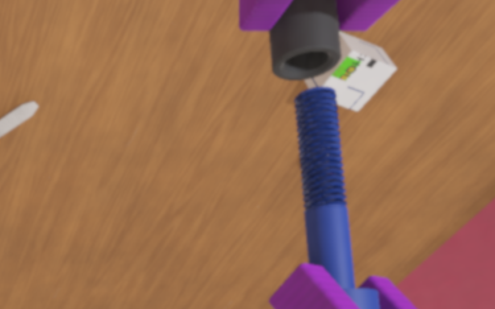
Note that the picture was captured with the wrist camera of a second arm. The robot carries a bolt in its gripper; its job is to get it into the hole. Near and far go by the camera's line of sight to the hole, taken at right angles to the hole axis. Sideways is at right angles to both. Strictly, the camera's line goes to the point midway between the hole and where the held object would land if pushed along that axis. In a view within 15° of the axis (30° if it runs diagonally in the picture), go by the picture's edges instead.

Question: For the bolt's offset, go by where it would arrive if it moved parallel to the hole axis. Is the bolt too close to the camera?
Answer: Yes.
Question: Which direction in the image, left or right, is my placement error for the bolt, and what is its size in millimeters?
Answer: Right, 1 mm
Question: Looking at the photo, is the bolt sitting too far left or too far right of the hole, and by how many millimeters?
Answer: Too far right, 1 mm
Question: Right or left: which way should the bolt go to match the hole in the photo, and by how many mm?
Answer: Left, 1 mm
